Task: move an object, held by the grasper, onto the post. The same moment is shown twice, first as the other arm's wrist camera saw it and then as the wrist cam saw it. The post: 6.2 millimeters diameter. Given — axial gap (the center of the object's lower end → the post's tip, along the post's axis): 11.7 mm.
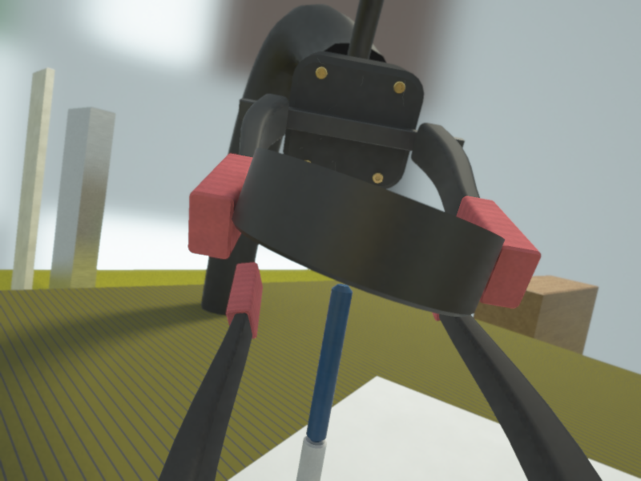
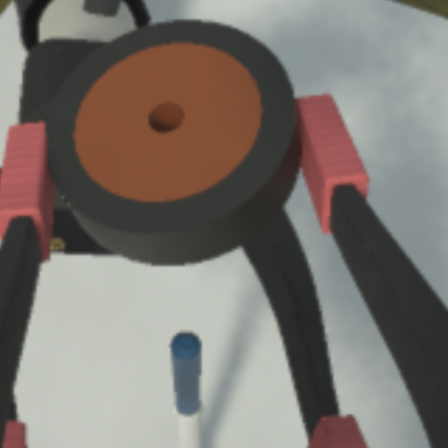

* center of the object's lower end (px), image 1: [350, 263]
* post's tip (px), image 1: [343, 285]
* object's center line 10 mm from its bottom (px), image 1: [368, 216]
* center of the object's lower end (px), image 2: [181, 157]
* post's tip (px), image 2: [185, 343]
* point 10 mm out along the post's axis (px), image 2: [184, 325]
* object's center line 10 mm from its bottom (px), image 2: [171, 130]
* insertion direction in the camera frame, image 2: [0.06, 0.62, 0.78]
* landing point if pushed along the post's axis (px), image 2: [182, 186]
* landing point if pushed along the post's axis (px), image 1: [340, 319]
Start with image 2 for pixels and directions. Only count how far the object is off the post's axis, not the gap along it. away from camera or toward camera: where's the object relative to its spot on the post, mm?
away from camera, 36.2 mm
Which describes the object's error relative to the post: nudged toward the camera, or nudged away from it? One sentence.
It's nudged away from the camera.
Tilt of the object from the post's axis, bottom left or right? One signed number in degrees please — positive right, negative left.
11
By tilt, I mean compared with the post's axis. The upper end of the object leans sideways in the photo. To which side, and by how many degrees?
Left, 11°
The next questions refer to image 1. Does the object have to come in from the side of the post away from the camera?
No
